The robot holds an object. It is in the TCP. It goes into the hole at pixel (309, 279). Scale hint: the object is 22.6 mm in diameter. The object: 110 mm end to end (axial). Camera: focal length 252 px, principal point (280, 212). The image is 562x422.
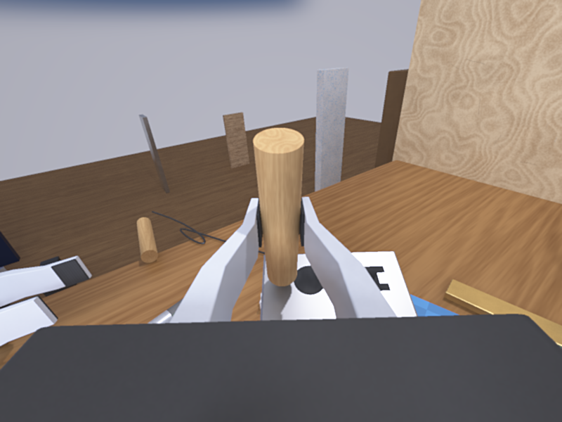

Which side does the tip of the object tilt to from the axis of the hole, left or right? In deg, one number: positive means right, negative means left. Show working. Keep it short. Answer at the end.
Tip at (282, 272)
50 mm back along its center line: (280, 228)
If it were straight, that would be at (277, 230)
The difference has a component of 3.1 px right
At about 1.64 px/mm, that's 3.1 / 1.64 = 1.9 mm
Its rear end leans asin(1.9 / 50) = 2° that way, so its tip points left
=> -2
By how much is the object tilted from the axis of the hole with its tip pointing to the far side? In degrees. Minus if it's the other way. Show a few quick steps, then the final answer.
If it were straight, the object would be seen about 30° from end-on
It's seen about 32° from end-on
Its rear end leans 32 - 30 = 2° to the far side, so its tip points to the near side
=> -2
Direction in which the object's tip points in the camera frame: [0.02, 0.71, 0.71]
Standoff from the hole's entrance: 14.0 mm
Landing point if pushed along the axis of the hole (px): (283, 281)
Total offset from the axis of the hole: 21.0 mm
